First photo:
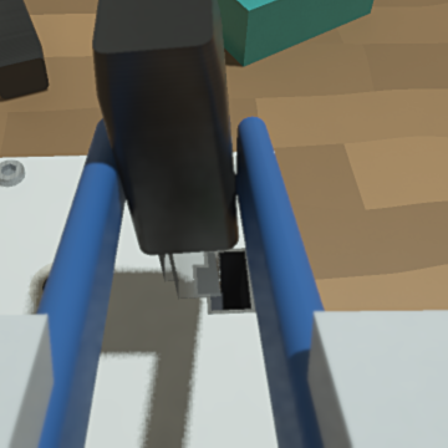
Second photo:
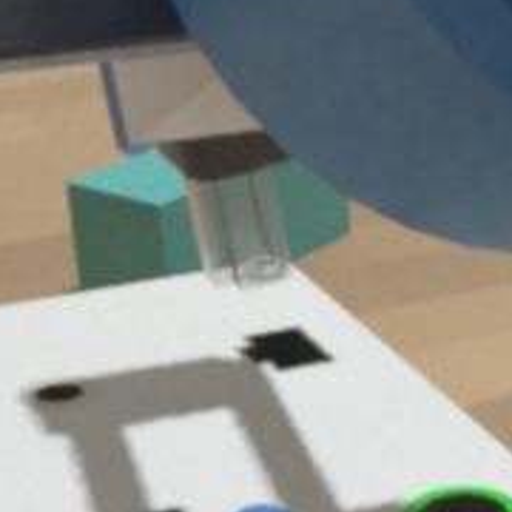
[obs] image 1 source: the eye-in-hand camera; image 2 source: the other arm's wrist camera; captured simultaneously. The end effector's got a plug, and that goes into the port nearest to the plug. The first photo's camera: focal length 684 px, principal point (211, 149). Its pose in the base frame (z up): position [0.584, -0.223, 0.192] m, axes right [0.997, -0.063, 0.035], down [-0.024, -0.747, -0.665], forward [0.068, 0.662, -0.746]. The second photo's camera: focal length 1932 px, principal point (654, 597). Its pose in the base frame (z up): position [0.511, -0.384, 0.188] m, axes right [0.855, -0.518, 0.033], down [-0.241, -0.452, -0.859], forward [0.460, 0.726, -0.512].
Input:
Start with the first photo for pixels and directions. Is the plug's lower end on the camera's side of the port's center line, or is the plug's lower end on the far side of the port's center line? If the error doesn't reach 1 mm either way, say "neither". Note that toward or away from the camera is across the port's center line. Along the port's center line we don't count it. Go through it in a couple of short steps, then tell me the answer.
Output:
The first photo: leading end at (199, 266), port at (228, 280)
The second photo: leading end at (253, 271), port at (288, 348)
Let g be the gap along the axis, d the offset away from the first photo's camera, and s the offset to the right in the first photo
s ≈ -5.2 mm
In the first photo it looks 1.6 mm out along the axis: 0.52 g + 0.86 d + 0.03 s = 1.6
In the second photo it looks 9.7 mm out along the axis: 0.92 g + 0.39 d + 0.09 s = 9.7
Solving: g = 13.7 mm, d = -6.2 mm
Final answer: Camera's side
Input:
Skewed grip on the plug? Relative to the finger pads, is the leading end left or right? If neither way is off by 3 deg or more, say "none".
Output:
Right
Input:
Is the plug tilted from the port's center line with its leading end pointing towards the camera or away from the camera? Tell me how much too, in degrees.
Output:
Towards, 1 deg
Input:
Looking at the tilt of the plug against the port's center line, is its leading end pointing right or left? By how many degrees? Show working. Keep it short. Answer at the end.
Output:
Leading end at (199, 266)
50 mm back along its center line: (154, 8)
If it were straight, that would be at (209, 13)
The difference has a component of 56.1 px left
At about 9.37 px/mm, that's 56.1 / 9.37 = 6.0 mm
Its tail end leans asin(6.0 / 50) = 7° that way, so its leading end points right
Final answer: Right, 7 deg
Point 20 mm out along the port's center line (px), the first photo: (235, 214)
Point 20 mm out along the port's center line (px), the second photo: (278, 202)
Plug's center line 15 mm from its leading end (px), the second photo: (229, 156)
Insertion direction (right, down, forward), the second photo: [-0.03, 0.86, 0.51]
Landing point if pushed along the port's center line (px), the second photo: (261, 372)
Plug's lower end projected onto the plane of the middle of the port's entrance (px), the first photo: (197, 308)
